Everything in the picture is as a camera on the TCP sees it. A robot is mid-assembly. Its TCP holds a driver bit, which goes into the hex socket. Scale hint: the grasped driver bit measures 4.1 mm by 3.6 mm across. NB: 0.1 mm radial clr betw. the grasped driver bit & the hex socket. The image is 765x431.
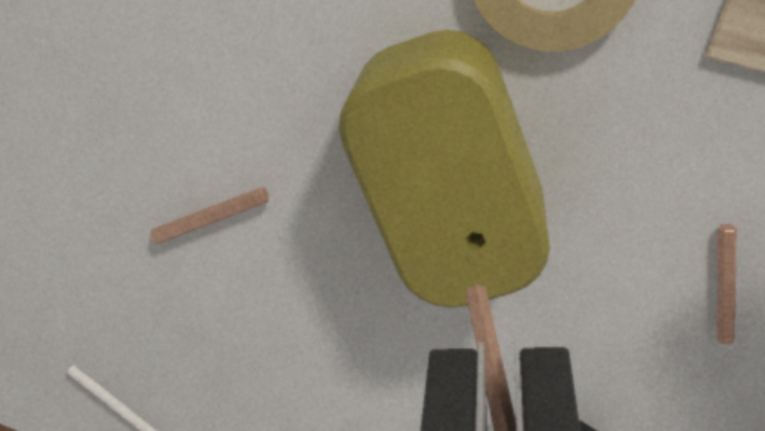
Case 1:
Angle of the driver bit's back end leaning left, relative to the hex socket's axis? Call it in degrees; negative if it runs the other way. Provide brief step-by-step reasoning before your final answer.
Tip at [475, 291]
20 mm back along its center line: [496, 385]
If it were straight, that would be at [472, 358]
The difference has a component of 25.0 px right
At about 6.17 px/mm, that's 25.0 / 6.17 = 4.1 mm
Its back end leans asin(4.1 / 20) = 12° that way, so its tip points left
=> -12
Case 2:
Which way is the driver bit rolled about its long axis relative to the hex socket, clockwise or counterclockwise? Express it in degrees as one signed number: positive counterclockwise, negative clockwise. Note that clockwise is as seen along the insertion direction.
-16
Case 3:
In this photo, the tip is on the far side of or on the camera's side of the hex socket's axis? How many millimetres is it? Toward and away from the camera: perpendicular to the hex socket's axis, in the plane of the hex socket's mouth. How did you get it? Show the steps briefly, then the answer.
Tip at [475, 291], hex socket at [475, 240]
Gap along the axis ≈ 18.2 mm
Pushed straight in, it lands at [477, 242]
Its miss has a component of 1.6 px away from the camera
Scale that way ≈ 4.34 px/mm
Offset = 1.6 / 4.34 = 0.4 mm
=> far side, 0.4 mm
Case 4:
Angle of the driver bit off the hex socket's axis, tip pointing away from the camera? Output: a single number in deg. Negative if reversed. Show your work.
Tip at [475, 291]
20 mm back along its center line: [496, 385]
If it were straight, that would be at [472, 358]
The difference has a component of 30.9 px away from the camera
At about 5.13 px/mm, that's 30.9 / 5.13 = 6.0 mm
Its back end leans asin(6.0 / 20) = 17° that way, so its tip points towards the camera
=> -17
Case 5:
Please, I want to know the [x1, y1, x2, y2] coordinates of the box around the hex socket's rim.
[465, 232, 485, 249]
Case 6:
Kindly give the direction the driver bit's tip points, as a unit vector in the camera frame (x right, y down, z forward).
[-0.13, -0.61, 0.78]
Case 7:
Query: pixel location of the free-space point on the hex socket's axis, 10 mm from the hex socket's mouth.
[474, 266]
